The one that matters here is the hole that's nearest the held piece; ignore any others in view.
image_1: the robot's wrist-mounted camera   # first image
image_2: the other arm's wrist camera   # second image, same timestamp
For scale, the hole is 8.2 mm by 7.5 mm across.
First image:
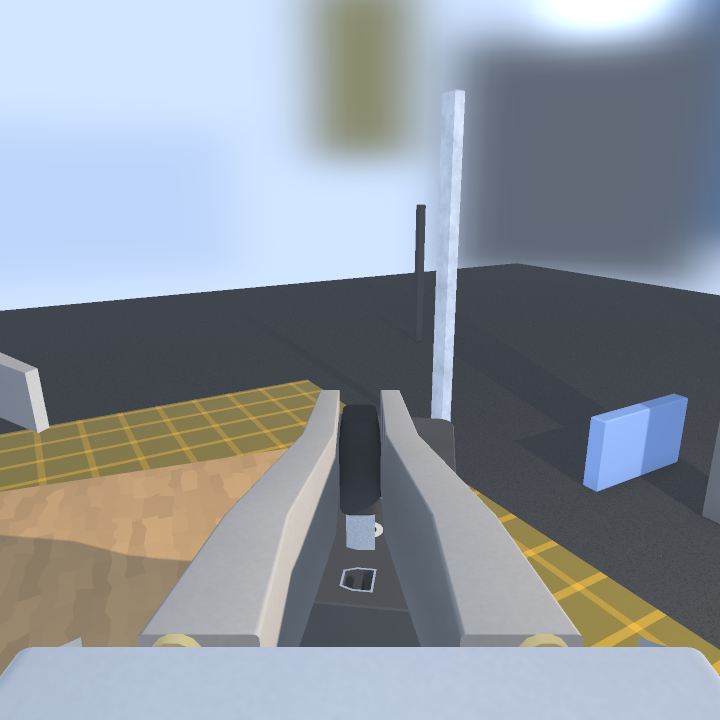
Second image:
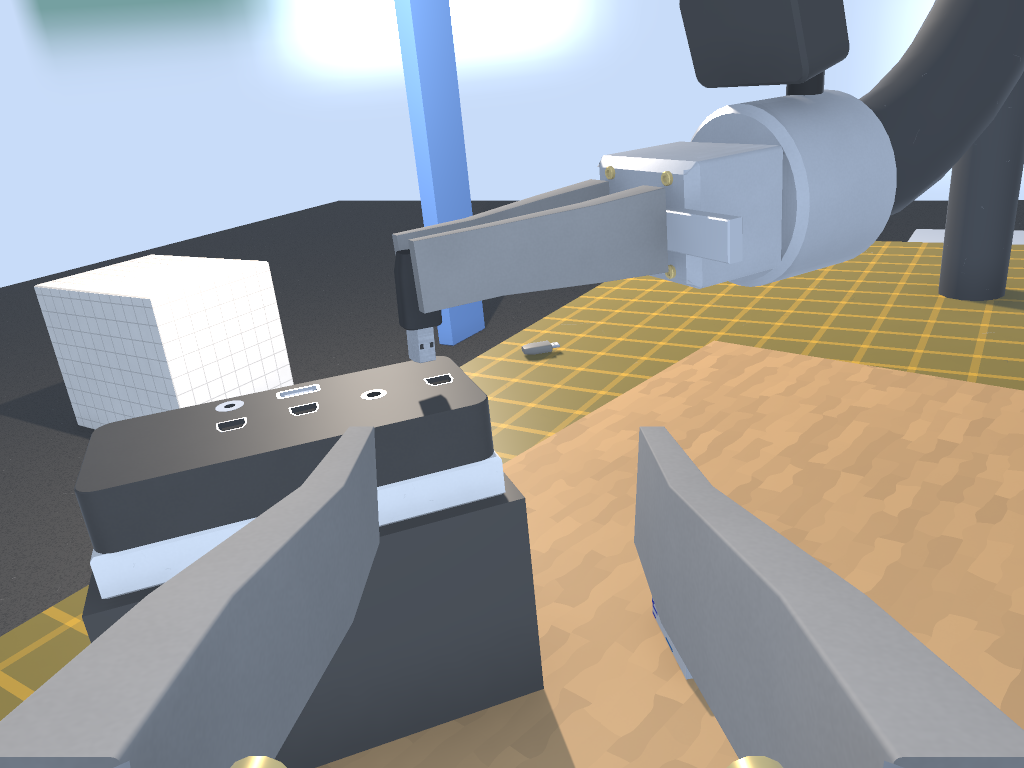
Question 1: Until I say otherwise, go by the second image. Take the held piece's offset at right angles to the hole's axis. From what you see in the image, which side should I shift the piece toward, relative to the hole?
The right
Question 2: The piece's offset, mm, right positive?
-4.2 mm
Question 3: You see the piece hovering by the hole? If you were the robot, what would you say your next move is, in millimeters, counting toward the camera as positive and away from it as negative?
-0.8 mm
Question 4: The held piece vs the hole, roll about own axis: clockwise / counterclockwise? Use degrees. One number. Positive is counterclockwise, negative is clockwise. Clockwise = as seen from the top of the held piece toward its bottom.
8
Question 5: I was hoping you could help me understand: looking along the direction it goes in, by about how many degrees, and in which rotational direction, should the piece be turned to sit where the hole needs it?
8° clockwise
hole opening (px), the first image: (358, 579)
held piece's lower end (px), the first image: (360, 540)
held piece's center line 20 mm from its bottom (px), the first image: (360, 474)
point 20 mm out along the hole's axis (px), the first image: (357, 511)
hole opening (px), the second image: (439, 380)
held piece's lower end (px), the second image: (424, 359)
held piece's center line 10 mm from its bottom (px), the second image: (421, 330)
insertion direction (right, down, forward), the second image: [0.09, 0.93, 0.37]
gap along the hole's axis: 8.6 mm
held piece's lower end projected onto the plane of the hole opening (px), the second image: (427, 382)
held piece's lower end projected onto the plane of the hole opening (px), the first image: (360, 568)
